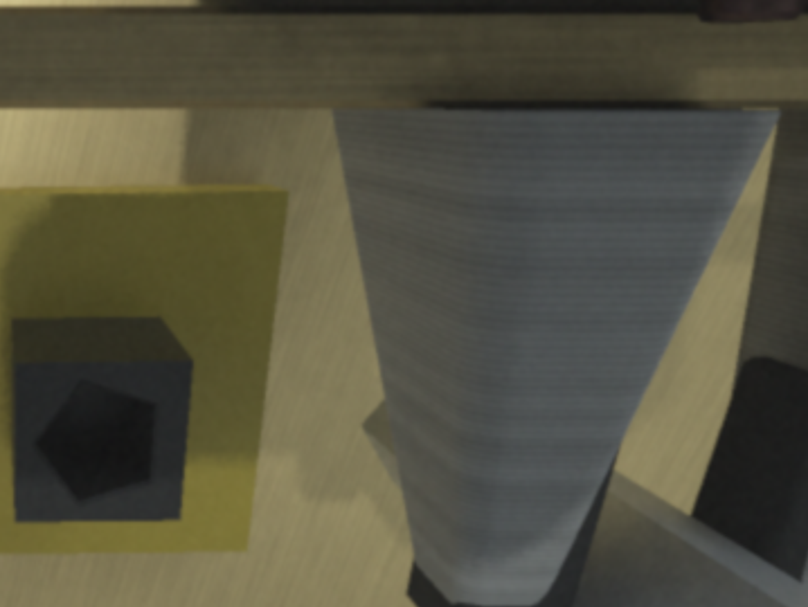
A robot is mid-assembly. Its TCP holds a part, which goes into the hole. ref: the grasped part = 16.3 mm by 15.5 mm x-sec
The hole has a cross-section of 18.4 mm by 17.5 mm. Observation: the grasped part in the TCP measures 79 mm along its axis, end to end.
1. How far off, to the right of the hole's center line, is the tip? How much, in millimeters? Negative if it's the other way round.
+43.2
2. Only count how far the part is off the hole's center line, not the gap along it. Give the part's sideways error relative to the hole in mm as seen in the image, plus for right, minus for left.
+43.2 mm
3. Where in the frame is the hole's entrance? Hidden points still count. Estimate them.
(100, 444)
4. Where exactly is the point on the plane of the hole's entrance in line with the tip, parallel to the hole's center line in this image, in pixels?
(396, 404)
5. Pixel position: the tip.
(421, 424)
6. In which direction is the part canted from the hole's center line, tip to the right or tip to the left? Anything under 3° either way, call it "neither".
neither
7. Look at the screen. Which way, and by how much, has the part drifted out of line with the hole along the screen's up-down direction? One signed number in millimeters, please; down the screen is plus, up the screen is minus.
-6.1 mm
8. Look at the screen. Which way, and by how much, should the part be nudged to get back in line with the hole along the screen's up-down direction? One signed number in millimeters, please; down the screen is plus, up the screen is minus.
+6.1 mm
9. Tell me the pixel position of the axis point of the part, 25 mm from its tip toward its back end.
(501, 486)
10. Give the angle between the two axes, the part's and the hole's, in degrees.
0
